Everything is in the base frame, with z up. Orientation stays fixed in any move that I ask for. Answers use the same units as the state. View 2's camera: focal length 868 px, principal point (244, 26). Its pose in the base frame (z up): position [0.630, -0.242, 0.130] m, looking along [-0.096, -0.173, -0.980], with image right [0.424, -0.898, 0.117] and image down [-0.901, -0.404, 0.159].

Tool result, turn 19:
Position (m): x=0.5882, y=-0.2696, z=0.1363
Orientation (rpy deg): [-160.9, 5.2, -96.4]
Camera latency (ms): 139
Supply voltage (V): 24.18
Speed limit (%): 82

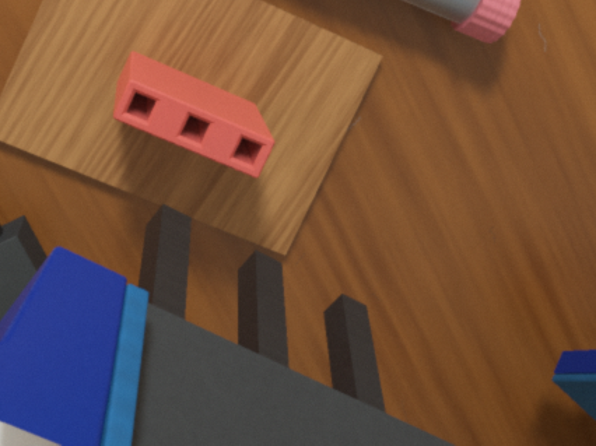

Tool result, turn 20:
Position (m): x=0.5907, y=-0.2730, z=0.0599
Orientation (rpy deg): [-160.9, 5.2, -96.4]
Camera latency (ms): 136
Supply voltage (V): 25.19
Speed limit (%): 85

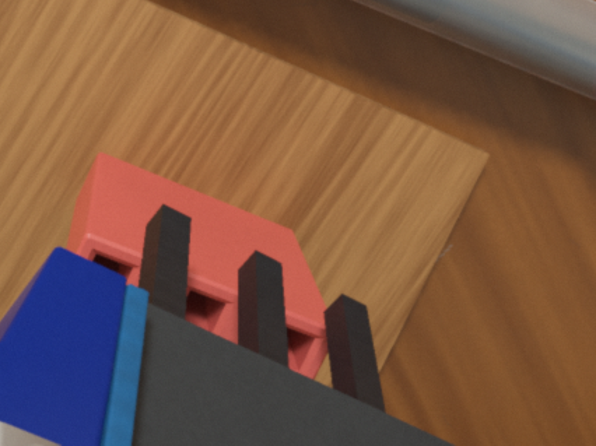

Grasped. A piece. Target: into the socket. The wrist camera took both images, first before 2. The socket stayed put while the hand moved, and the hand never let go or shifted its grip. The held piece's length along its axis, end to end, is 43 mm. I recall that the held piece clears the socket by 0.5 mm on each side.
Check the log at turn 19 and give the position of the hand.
x=0.5882, y=-0.2696, z=0.1363

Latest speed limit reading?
85%
